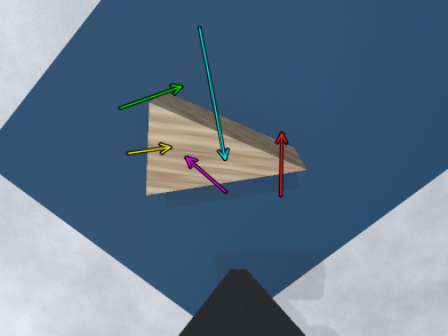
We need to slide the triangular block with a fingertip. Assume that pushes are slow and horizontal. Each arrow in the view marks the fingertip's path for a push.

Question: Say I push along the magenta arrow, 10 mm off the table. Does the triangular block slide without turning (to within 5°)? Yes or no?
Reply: No
